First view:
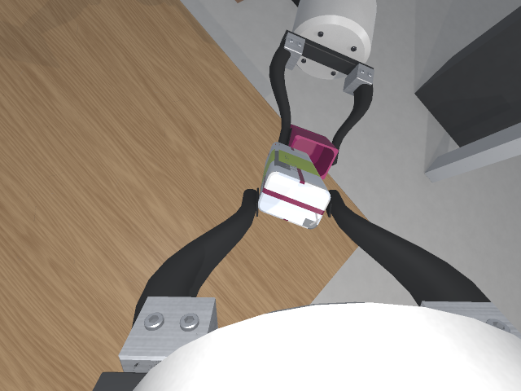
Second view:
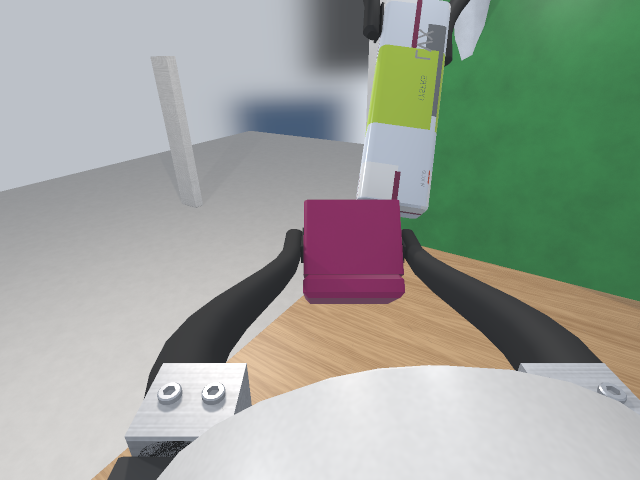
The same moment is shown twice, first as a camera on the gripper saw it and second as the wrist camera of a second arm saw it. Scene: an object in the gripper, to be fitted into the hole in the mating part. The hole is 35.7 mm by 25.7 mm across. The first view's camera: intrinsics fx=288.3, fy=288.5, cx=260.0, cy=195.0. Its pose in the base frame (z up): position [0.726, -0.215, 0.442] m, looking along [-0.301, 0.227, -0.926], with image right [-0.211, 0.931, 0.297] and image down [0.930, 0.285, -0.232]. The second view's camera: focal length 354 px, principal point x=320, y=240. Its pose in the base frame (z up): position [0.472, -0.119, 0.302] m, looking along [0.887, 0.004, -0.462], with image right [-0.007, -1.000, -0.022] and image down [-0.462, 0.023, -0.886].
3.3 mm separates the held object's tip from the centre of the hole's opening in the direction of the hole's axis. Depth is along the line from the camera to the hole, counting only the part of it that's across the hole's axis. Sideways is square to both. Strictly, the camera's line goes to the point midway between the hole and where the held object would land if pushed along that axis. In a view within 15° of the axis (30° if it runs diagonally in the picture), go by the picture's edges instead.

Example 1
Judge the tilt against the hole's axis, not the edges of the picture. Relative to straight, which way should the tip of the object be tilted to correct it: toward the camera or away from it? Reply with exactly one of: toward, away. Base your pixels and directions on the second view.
toward
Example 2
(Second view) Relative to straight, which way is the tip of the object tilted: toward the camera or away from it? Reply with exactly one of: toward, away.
away
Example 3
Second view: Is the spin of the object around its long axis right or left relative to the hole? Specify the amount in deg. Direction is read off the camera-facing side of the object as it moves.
0 deg
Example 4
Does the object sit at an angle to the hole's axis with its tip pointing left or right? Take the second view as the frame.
left
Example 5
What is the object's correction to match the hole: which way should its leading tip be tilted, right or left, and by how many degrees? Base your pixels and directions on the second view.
Right, 10 degrees
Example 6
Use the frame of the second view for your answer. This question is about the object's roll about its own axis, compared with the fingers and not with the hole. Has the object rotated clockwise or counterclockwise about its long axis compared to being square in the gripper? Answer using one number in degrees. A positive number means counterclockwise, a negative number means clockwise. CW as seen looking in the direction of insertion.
-21
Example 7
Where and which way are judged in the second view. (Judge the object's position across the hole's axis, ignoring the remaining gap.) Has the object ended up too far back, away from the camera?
Yes
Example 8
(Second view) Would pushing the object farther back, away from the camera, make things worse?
Yes
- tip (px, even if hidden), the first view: x=286, y=159
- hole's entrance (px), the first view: x=310, y=158
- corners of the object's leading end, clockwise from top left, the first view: x=274, y=141, x=308, y=155, x=298, y=176, x=265, y=163
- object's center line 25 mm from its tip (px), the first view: x=288, y=166
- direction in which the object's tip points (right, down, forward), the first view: [0.06, -0.31, 0.95]
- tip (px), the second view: x=389, y=209
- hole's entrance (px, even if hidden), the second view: x=349, y=211
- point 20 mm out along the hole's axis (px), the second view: x=348, y=170
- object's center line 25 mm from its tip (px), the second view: x=396, y=159
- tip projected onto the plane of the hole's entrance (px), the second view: x=389, y=216
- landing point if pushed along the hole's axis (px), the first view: x=286, y=158
